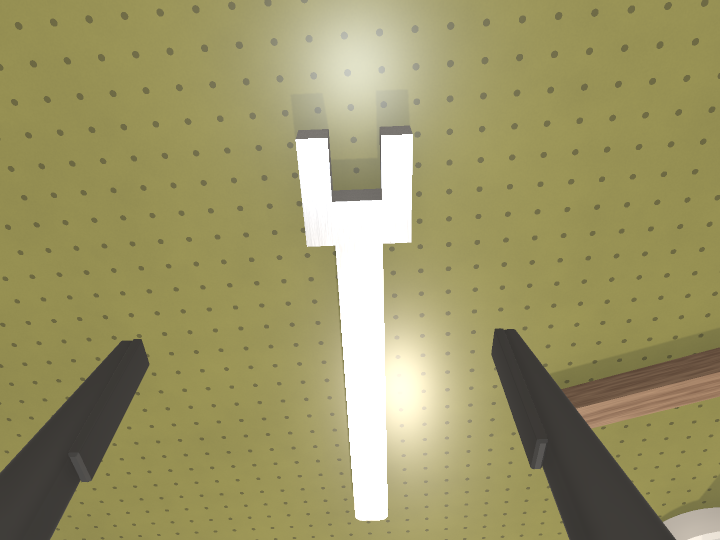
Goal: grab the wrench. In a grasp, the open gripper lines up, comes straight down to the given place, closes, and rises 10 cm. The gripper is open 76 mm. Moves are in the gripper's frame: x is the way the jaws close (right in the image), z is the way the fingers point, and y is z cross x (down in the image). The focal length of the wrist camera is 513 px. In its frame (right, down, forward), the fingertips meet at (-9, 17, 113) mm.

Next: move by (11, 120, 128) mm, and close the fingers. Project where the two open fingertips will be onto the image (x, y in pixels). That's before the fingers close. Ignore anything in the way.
(298, 366) and (435, 362)

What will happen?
It's held firmly, and lifts cleanly.

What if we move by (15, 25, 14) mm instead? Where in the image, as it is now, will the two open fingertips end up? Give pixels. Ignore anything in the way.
(243, 388) and (526, 380)

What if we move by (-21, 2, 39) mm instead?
(121, 269) and (385, 261)

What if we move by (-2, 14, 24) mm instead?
(182, 332) and (460, 324)

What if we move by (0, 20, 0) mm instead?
(166, 414) and (483, 404)

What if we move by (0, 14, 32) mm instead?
(197, 317) and (461, 309)

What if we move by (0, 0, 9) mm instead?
(159, 325) and (483, 316)
